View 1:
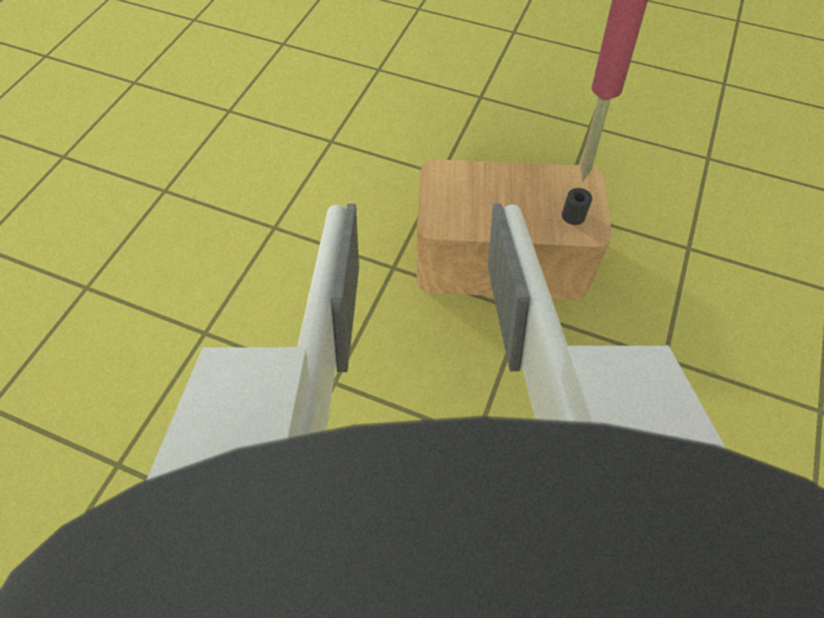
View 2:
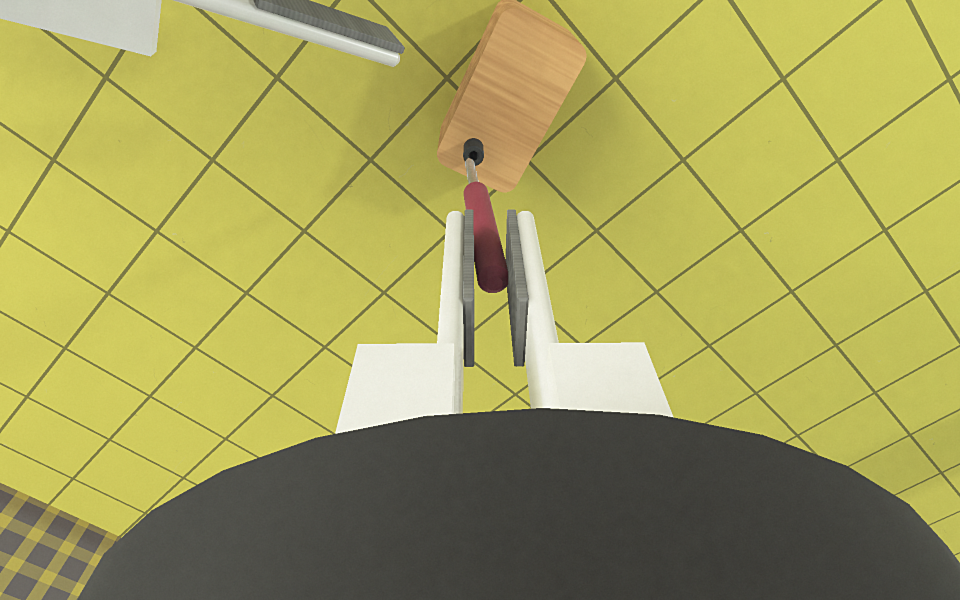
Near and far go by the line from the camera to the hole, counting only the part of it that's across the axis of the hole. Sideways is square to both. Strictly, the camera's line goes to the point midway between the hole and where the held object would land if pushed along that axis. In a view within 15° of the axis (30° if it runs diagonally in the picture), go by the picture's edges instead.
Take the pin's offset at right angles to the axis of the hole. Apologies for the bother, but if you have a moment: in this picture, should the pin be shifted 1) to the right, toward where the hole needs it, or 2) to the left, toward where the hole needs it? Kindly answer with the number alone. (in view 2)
1

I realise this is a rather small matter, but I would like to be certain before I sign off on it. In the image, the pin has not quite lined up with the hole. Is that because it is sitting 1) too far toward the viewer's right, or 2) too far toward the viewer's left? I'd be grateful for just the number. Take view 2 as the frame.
2

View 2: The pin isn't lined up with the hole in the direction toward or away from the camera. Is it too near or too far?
Too near

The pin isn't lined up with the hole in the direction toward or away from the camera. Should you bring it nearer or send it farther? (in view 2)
Farther

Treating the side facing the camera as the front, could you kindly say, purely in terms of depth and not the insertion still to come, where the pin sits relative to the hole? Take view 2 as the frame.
In front of it

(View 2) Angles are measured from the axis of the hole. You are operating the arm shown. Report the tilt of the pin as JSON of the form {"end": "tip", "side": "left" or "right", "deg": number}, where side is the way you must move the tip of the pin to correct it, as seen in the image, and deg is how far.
{"end": "tip", "side": "right", "deg": 4}

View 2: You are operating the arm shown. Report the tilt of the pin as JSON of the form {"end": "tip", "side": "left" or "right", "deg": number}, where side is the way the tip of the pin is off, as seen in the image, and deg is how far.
{"end": "tip", "side": "left", "deg": 4}
